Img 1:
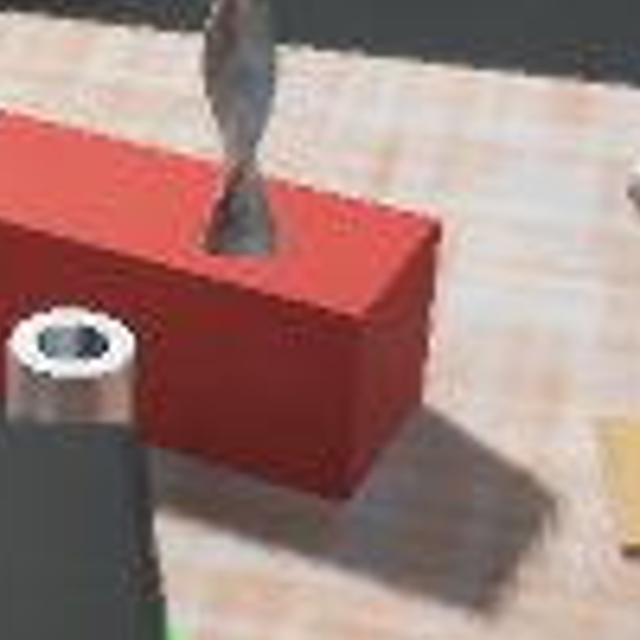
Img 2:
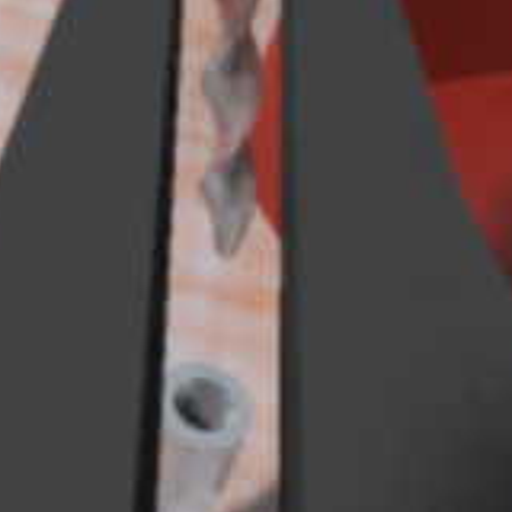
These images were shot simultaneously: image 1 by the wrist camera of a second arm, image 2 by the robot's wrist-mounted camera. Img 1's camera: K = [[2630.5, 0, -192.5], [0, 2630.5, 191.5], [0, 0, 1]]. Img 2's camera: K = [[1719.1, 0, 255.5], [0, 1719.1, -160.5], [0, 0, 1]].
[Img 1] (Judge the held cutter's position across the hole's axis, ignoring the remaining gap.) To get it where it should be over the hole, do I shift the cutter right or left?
left
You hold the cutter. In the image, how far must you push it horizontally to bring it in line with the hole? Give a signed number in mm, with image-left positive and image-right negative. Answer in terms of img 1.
+15.1 mm
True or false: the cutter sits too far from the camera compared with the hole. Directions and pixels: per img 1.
False
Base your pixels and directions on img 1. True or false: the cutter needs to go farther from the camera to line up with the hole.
True
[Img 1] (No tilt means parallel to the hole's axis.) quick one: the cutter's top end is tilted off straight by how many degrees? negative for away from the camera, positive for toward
-15°
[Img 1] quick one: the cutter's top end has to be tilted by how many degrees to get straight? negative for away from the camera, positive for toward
+15°
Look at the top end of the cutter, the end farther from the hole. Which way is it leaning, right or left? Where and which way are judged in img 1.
Left
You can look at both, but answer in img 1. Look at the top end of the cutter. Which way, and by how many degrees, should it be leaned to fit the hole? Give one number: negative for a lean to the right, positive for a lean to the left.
-3°
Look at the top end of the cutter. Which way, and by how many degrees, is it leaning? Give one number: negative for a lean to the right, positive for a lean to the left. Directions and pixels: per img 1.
+3°
